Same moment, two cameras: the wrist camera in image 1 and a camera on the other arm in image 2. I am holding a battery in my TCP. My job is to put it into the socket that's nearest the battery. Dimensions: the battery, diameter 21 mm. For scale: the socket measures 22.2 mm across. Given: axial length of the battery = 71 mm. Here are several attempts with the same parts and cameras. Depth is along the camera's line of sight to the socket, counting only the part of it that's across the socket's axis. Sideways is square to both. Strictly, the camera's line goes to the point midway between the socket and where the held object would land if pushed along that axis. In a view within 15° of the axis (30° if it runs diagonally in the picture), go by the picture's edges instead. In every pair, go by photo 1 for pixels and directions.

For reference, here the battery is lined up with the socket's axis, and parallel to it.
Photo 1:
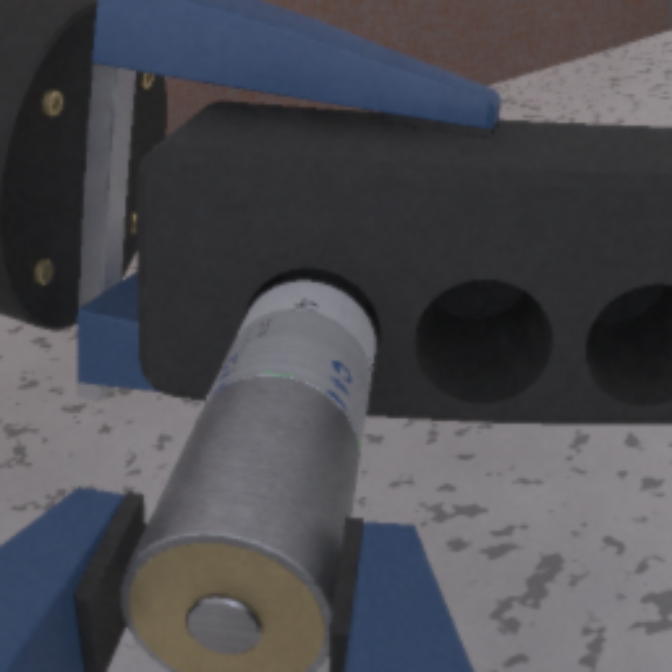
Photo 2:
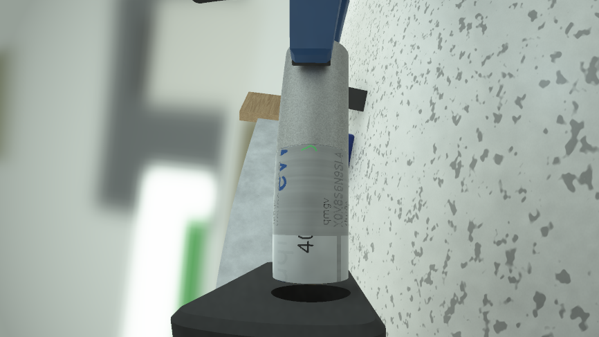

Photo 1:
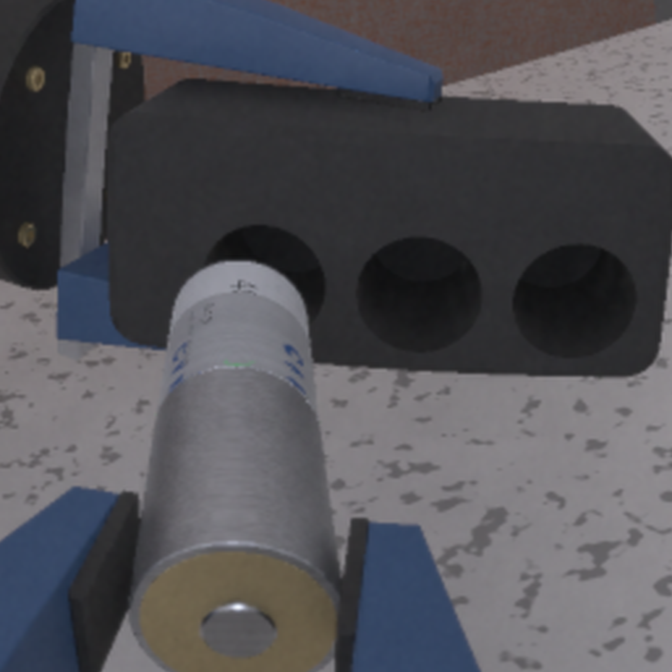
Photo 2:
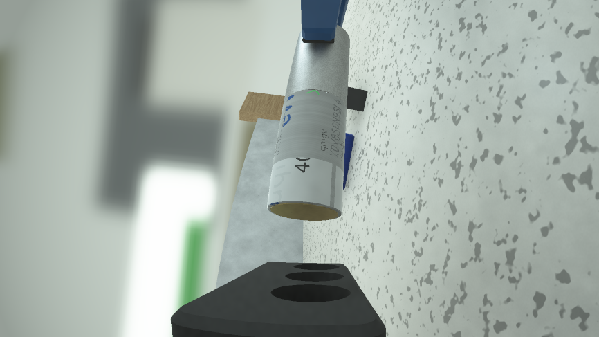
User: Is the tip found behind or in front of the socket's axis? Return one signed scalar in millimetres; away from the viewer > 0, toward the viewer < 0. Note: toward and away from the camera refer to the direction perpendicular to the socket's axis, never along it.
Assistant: -1.7
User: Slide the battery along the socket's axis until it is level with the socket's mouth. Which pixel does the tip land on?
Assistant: (263, 274)

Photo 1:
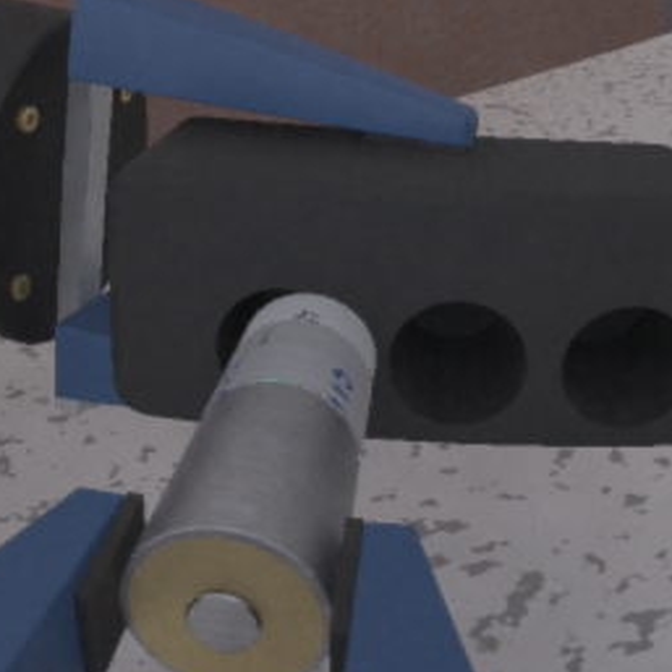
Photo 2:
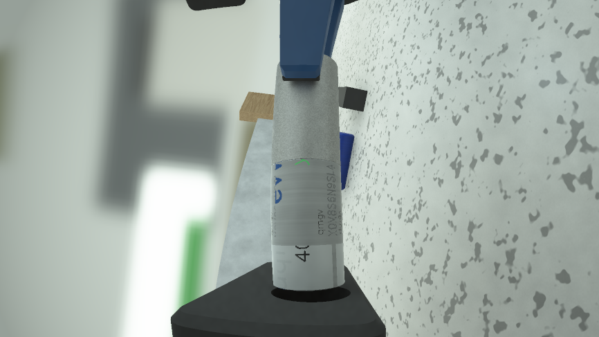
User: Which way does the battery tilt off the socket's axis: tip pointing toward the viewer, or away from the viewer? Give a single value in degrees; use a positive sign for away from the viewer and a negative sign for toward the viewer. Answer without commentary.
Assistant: 2
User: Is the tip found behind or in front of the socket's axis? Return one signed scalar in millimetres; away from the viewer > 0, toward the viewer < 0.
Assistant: -1.8
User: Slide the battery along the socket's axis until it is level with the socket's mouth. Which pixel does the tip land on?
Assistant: (310, 351)
